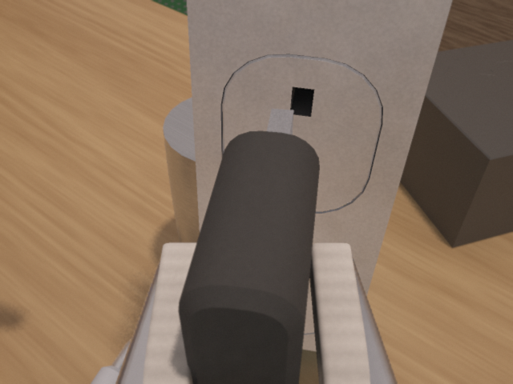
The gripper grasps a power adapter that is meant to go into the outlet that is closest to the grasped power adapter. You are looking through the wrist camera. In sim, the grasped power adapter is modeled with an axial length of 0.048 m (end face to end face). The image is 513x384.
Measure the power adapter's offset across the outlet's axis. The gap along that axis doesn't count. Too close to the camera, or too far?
Too close.
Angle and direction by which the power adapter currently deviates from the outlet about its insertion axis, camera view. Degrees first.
2° counterclockwise
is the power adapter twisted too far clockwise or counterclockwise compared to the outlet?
counterclockwise
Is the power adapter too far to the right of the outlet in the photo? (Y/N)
N
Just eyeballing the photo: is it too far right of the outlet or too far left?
It's too far left.
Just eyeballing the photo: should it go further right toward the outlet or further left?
It should go further right.
